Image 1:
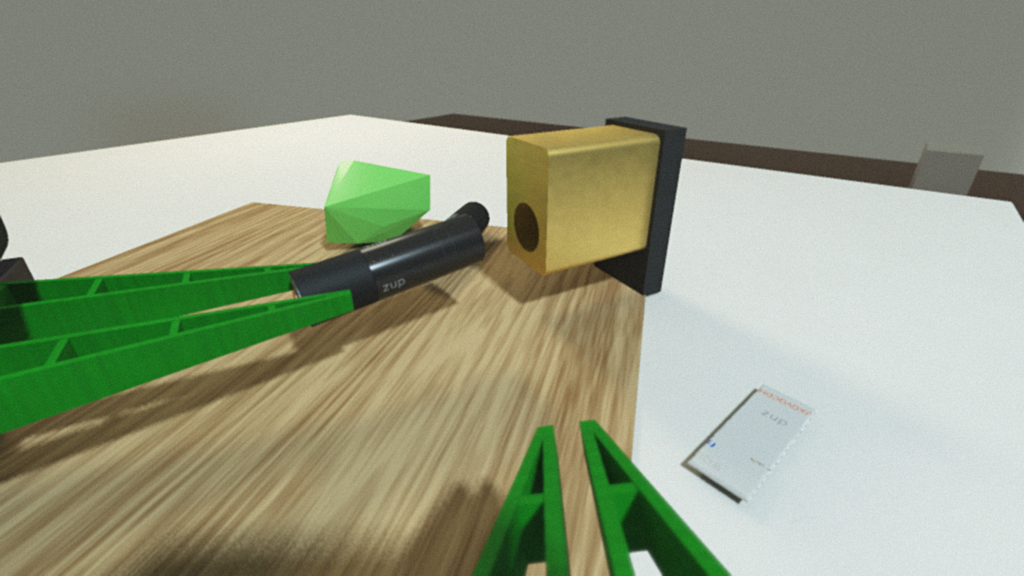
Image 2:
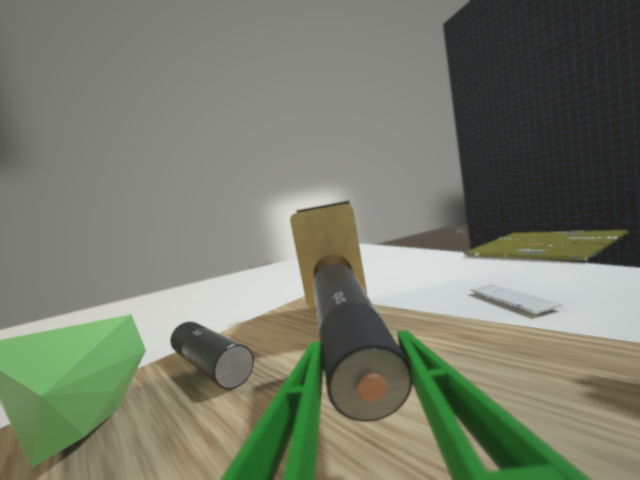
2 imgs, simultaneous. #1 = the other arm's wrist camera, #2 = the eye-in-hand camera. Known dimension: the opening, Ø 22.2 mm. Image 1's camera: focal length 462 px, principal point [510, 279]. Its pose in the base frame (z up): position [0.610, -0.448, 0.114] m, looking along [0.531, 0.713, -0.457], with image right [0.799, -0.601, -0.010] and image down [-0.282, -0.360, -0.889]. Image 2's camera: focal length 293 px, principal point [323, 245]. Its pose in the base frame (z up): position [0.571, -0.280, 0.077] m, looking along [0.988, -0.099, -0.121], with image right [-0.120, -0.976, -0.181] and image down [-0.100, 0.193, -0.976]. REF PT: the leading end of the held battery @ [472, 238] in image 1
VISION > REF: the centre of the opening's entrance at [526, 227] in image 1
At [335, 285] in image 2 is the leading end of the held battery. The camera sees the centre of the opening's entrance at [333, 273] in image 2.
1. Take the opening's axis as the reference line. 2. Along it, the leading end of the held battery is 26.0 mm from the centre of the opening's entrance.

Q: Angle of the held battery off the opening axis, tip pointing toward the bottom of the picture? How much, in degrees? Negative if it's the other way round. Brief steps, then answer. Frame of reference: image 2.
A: Tip at [335, 285]
50 mm back along its center line: [354, 340]
If it were straight, that would be at [337, 328]
The difference has a component of 12.5 px toward the bottom of the picture
At about 3.15 px/mm, that's 12.5 / 3.15 = 4.0 mm
Its tail end leans asin(4.0 / 50) = 5° that way, so its tip points toward the top of the picture
Final answer: -5

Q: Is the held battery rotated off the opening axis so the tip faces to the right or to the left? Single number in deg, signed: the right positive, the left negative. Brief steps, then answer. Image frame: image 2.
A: Tip at [335, 285]
50 mm back along its center line: [354, 340]
If it were straight, that would be at [337, 328]
The difference has a component of 17.9 px to the right
At about 3.32 px/mm, that's 17.9 / 3.32 = 5.4 mm
Its tail end leans asin(5.4 / 50) = 6° that way, so its tip points to the left
Final answer: -6

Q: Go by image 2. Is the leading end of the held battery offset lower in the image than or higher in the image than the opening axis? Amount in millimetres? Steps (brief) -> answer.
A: Tip at [335, 285], opening at [333, 273]
Gap along the axis ≈ 26.0 mm
Pushed straight in, it lands at [334, 272]
Its miss has a component of 1.1 px toward the top of the picture
Scale that way ≈ 1.75 px/mm
Offset = 1.1 / 1.75 = 0.6 mm
Final answer: Higher, 0.6 mm

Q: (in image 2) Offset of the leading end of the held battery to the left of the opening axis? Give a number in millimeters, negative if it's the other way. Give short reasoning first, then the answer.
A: Tip at [335, 285], opening at [333, 273]
Gap along the axis ≈ 26.0 mm
Pushed straight in, it lands at [334, 272]
Its miss has a component of 1.3 px to the right
Scale that way ≈ 1.79 px/mm
Offset = 1.3 / 1.79 = 0.7 mm
Final answer: -0.7
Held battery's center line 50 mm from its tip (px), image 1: [355, 279]
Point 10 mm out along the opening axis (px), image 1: [505, 231]
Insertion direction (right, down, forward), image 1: [0.88, -0.22, 0.42]
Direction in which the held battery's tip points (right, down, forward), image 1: [0.83, -0.35, 0.44]
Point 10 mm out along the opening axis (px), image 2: [333, 278]
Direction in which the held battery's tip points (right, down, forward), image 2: [-0.08, -0.21, 0.98]
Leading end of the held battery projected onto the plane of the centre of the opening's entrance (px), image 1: [526, 227]

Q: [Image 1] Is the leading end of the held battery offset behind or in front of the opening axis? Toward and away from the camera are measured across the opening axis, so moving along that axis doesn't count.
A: In front

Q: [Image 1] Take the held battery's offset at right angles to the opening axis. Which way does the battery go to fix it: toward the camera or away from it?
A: Away from the camera, 1.0 mm.
